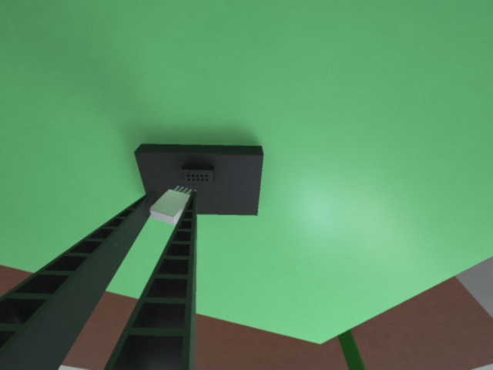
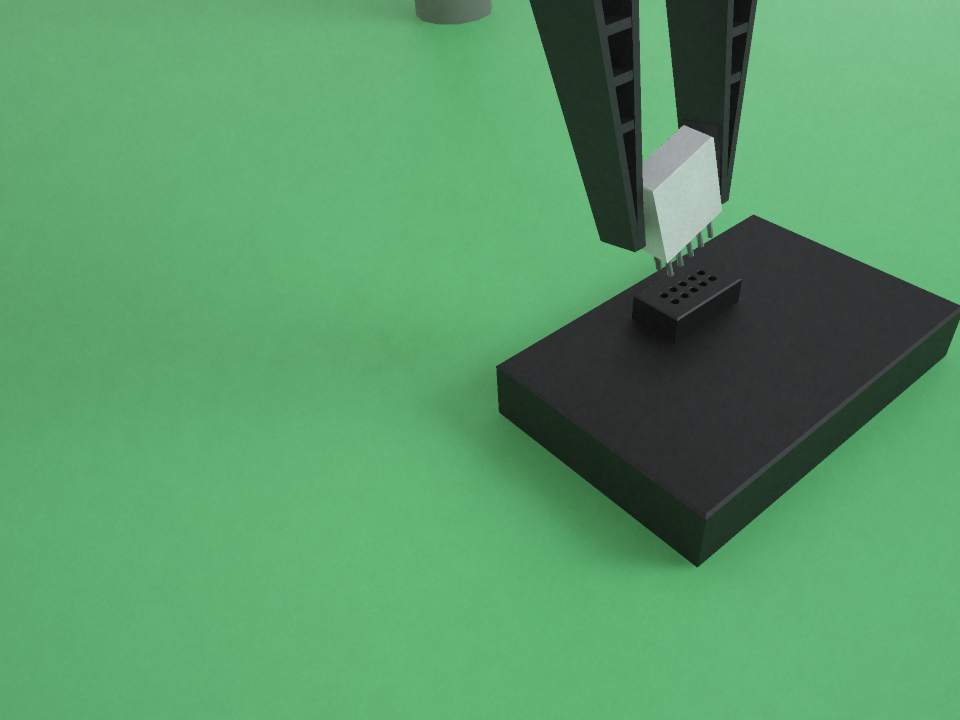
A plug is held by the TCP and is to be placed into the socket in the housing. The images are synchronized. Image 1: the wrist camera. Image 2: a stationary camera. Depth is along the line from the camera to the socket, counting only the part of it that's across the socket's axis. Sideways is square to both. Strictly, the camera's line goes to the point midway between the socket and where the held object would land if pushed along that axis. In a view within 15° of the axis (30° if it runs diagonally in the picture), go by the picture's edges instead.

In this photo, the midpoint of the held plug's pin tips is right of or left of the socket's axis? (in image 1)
left

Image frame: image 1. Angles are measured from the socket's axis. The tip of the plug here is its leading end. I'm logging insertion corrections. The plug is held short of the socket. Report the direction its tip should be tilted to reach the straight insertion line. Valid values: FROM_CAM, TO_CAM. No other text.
FROM_CAM

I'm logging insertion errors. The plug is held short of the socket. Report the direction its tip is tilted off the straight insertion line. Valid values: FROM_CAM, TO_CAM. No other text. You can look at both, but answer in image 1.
TO_CAM

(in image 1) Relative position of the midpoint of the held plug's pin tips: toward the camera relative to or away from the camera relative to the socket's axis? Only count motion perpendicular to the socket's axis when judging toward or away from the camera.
away

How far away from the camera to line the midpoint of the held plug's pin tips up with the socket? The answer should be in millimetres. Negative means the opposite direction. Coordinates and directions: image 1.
-3.9

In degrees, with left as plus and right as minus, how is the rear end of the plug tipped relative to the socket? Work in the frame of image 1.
+18.1°

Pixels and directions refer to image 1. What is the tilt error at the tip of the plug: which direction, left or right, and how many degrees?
Right, 18.1°
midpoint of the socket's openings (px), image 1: (197, 177)
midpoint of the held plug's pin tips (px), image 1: (186, 190)
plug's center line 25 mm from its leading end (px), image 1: (166, 212)
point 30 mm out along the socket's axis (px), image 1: (190, 202)
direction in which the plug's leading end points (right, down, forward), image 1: [0.35, -0.55, 0.76]
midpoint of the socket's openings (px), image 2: (688, 286)
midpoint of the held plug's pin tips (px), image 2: (684, 251)
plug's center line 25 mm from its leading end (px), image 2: (671, 174)
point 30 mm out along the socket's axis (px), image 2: (701, 177)
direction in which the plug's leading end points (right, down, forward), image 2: [0.30, 0.56, 0.77]
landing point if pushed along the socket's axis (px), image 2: (679, 299)
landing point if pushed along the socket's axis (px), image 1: (190, 180)

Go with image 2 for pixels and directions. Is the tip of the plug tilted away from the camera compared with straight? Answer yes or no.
yes
